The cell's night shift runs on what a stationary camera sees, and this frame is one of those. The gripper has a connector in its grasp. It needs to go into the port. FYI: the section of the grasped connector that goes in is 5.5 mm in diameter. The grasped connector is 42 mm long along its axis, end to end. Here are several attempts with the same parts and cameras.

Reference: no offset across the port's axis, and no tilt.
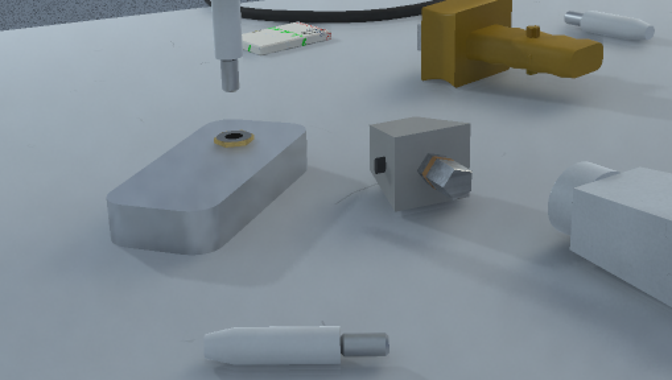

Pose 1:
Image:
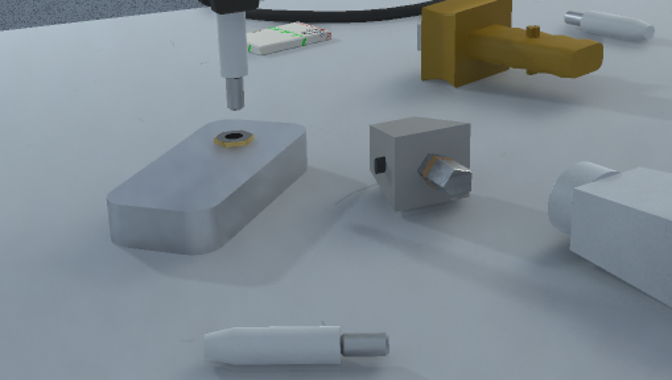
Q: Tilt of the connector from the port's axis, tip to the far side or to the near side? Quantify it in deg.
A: 0°
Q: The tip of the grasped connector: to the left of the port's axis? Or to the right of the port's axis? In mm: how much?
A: 1.2 mm right
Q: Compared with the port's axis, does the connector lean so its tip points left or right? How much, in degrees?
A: 0°
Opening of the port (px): x=233, y=136
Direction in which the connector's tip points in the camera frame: [0.09, 0.90, 0.43]

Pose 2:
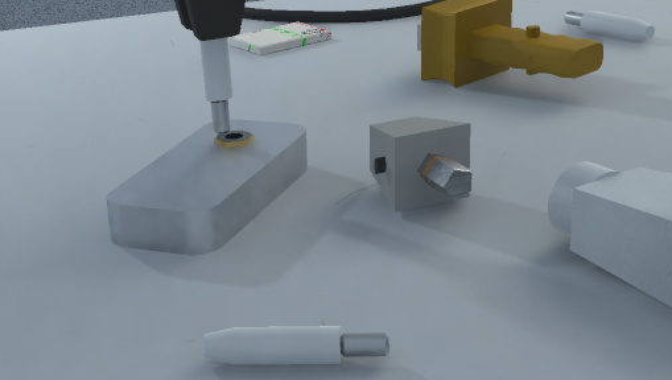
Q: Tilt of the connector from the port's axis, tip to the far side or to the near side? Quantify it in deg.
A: 6° to the near side
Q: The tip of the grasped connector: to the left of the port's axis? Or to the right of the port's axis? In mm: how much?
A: 3.6 mm left
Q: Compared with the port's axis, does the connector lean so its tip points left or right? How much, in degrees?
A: 2° right
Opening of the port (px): x=233, y=136
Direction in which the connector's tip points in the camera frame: [0.12, 0.93, 0.34]

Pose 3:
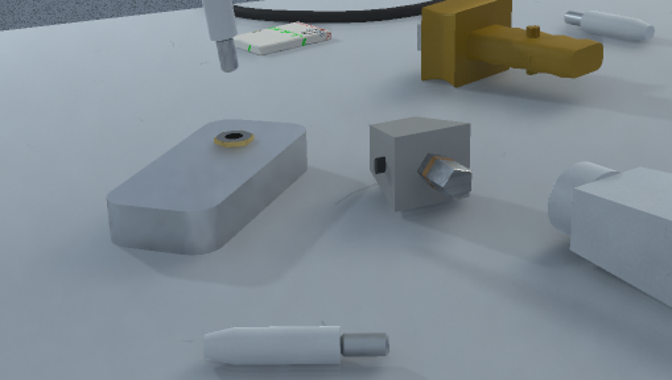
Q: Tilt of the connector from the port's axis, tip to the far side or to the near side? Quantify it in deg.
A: 2° to the far side
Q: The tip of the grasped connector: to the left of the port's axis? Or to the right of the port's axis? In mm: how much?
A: 0.2 mm right
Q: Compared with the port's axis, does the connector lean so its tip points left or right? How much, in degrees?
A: 7° right
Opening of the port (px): x=233, y=136
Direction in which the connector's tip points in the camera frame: [0.22, 0.87, 0.45]

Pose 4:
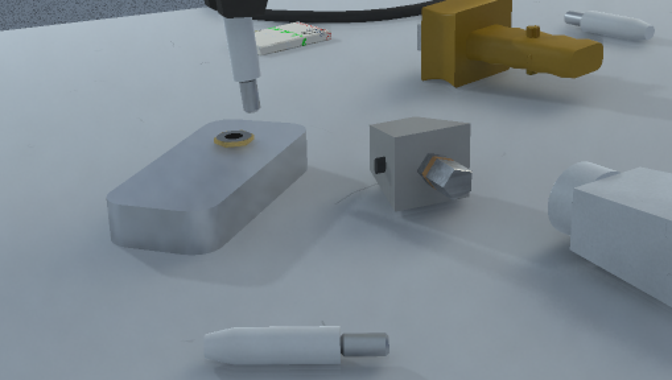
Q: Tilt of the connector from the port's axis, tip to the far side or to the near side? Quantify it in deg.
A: 1° to the near side
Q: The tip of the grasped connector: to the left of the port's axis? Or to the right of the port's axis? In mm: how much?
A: 6.4 mm right
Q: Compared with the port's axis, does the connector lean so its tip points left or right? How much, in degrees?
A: 6° right
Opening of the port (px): x=233, y=136
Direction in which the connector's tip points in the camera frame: [0.19, 0.90, 0.39]

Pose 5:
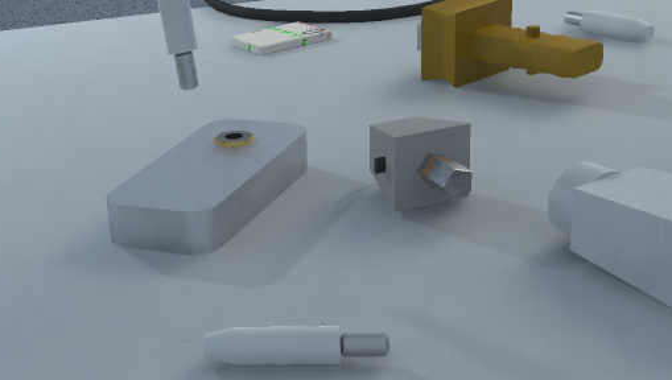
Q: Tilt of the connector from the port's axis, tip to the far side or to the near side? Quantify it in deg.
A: 8° to the near side
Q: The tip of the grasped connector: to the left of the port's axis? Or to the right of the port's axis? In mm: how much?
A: 12.3 mm left
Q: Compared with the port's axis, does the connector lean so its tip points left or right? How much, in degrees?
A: 6° right
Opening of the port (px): x=233, y=136
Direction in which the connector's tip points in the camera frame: [0.20, 0.94, 0.29]

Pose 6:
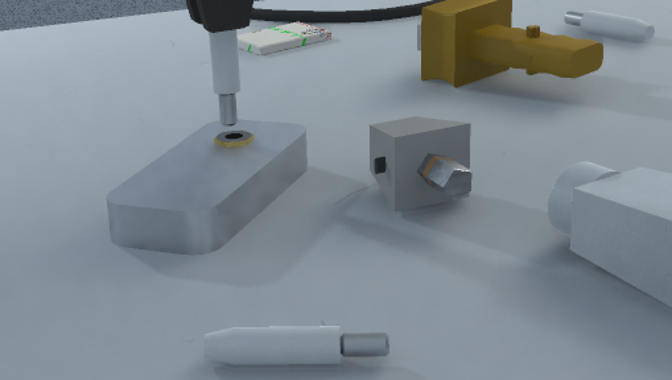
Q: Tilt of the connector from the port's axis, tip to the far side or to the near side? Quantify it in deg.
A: 1° to the near side
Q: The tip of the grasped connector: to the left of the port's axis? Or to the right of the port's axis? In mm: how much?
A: 1.3 mm left
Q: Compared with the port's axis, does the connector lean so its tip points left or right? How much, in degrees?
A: 0°
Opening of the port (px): x=233, y=136
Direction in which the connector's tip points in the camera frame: [0.10, 0.91, 0.41]

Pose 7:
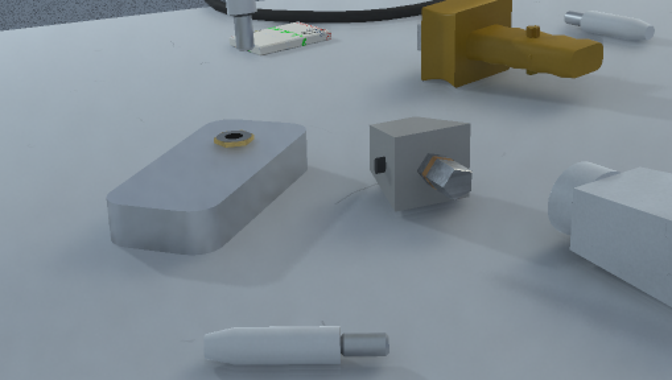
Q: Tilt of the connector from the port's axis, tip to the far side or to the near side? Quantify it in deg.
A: 10° to the near side
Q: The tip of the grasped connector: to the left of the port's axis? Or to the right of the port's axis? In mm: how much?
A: 5.3 mm right
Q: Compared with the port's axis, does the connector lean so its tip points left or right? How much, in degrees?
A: 3° right
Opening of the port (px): x=233, y=136
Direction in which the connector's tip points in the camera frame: [0.13, 0.96, 0.26]
